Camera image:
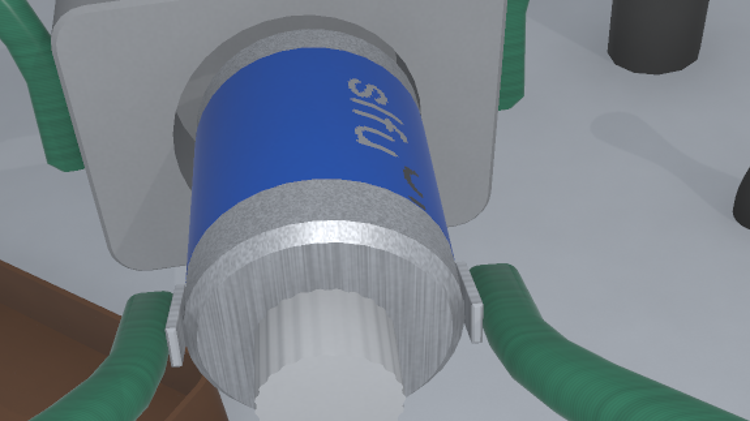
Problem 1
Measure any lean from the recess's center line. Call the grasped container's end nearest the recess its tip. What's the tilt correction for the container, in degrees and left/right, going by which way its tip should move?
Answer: 6° left
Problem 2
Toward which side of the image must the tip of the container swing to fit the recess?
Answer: Left
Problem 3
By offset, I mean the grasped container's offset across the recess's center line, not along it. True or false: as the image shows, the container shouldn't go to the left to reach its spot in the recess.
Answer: False
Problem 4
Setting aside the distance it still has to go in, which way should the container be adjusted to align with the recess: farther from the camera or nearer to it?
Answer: Farther
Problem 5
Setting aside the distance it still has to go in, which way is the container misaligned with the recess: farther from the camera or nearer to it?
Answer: Nearer
